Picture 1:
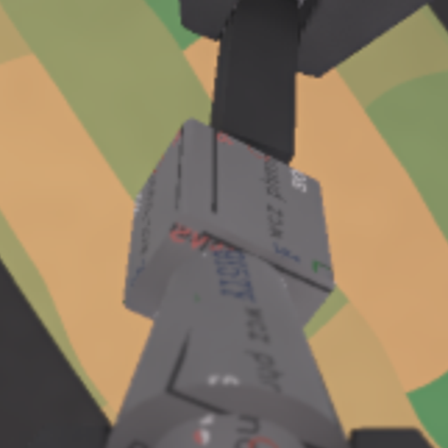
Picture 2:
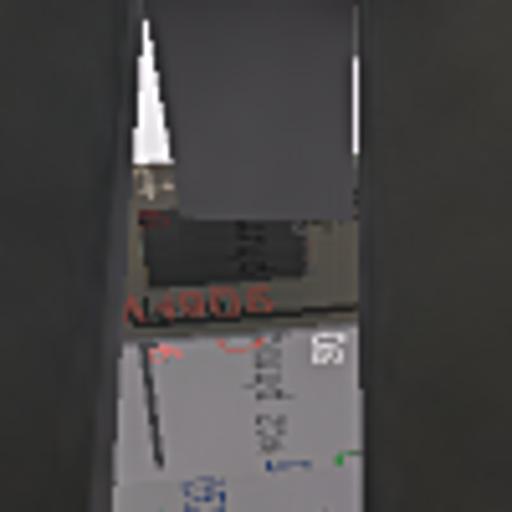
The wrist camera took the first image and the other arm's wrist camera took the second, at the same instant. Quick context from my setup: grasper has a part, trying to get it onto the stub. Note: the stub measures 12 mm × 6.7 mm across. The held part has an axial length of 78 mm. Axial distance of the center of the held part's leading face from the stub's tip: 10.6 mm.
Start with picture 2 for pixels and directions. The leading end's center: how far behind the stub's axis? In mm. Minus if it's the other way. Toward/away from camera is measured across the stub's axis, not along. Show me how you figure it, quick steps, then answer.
Picture 2: leading end at x=225, y=243, stub at x=268, y=177
Picture 1: leading end at x=227, y=192, stub at x=249, y=157
Let g be the gap along the axis, d the offset away from picture 2's camera, and s the offset to the right in picture 2
s ≈ -3.6 mm
In picture 2 it looks 4.9 mm out along the axis: 0.39 g - 0.92 d - 0.03 s = 4.9
In picture 1 it looks 5.3 mm out along the axis: 0.66 g + 0.67 d + 0.33 s = 5.3
Solving: g = 10.6 mm, d = -0.7 mm
Answer: -0.7
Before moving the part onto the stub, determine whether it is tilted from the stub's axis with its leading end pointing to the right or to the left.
right
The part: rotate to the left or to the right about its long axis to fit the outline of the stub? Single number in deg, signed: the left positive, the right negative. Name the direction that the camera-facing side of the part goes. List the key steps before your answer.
Across its leading end, its midline runs from x=78, y=253 to x=372, y=230
Matched to the stub, that would run from x=78, y=237 to x=374, y=246
So it's rolled about 7° to the right
Answer: +7
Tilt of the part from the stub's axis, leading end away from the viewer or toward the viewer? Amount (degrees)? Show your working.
Leading end at x=225, y=243
30 mm back along its center line: x=236, y=420
If it were straight, that would be at x=242, y=359
The difference has a component of 62.4 px toward the viewer
At about 10.51 px/mm, that's 62.4 / 10.51 = 5.9 mm
Its back end leans asin(5.9 / 30) = 11° that way, so its leading end points away from the viewer
Answer: away, 11 degrees
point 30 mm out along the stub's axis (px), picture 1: x=239, y=307
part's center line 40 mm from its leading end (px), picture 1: x=229, y=380
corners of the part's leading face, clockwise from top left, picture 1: x=188, y=114, x=323, y=182, x=263, y=264, x=132, y=202
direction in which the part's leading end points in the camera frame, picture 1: [-0.08, -0.39, 0.92]
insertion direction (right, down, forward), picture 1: [-0.01, -0.56, 0.83]
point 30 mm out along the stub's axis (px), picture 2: x=278, y=310
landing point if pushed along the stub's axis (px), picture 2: x=218, y=192
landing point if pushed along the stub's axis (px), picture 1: x=231, y=144
